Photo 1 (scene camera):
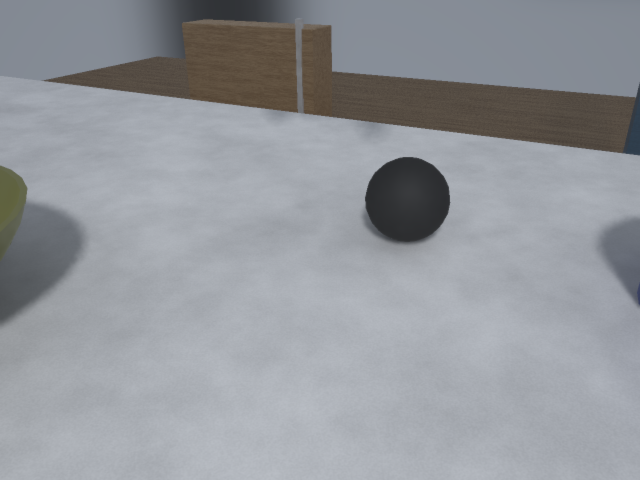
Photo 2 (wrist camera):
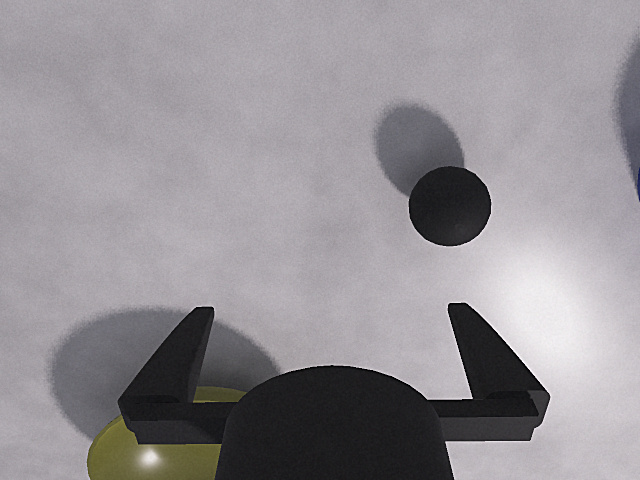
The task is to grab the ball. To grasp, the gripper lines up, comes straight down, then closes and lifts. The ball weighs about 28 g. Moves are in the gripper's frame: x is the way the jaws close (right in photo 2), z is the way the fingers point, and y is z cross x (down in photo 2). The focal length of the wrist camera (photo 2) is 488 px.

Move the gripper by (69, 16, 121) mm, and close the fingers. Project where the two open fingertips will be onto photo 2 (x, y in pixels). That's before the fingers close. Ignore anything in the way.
(372, 195) and (517, 192)

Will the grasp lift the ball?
Yes

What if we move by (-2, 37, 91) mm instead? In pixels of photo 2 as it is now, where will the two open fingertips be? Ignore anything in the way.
(250, 255) and (402, 253)

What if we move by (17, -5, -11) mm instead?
(254, 320) and (506, 316)

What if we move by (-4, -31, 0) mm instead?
(190, 237) and (447, 233)

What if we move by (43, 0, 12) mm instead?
(331, 288) and (554, 285)

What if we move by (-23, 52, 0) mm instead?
(176, 405) and (378, 403)

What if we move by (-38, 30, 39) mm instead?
(157, 306) and (339, 303)

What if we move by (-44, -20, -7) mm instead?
(71, 279) and (325, 275)

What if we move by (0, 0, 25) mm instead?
(225, 270) and (434, 267)
